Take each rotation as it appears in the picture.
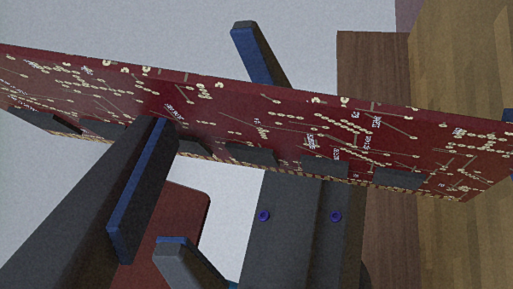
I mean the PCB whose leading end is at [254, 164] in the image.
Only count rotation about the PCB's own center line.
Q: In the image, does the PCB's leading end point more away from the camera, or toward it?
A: away
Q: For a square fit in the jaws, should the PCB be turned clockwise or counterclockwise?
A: counterclockwise
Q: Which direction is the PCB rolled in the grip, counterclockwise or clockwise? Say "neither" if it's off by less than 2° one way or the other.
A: clockwise
